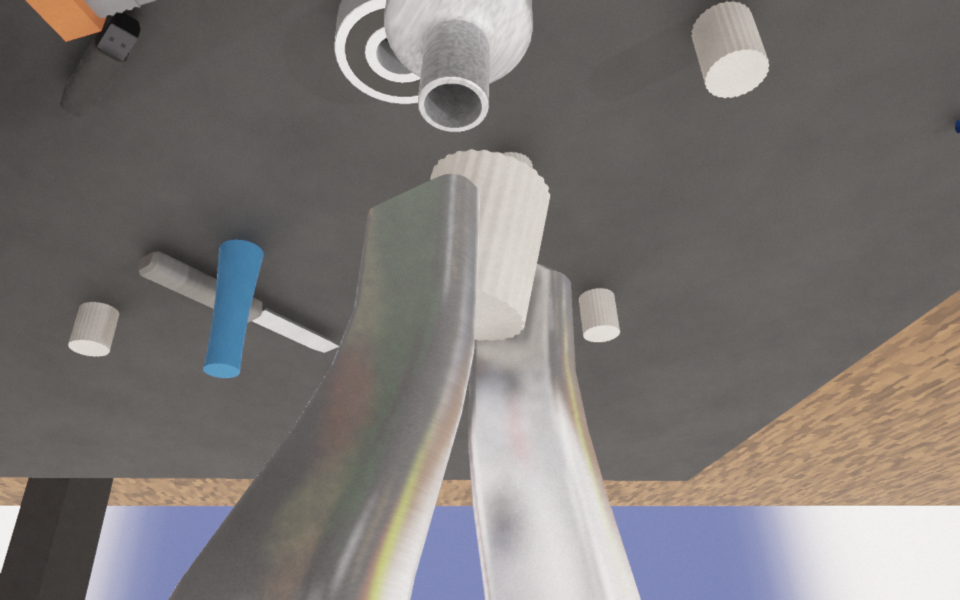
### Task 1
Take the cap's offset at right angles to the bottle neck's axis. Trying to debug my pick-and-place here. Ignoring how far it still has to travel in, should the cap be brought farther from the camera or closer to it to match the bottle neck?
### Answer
Farther
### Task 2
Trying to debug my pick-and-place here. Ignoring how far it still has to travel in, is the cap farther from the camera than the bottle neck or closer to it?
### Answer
Closer
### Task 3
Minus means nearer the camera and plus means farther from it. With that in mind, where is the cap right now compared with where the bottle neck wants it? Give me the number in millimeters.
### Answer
-3 mm
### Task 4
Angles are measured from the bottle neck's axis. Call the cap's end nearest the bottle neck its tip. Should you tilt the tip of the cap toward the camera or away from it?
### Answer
away
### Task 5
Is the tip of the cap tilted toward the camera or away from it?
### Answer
toward
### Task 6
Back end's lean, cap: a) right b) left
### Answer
b
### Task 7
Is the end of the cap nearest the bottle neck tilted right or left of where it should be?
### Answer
right
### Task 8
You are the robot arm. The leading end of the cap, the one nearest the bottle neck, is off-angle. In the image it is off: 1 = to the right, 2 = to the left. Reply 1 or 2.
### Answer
1
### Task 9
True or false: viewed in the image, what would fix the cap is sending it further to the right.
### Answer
False
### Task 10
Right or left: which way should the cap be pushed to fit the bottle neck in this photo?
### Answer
It should be pushed to the left.
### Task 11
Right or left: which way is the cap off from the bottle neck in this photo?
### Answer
It's off to the right.
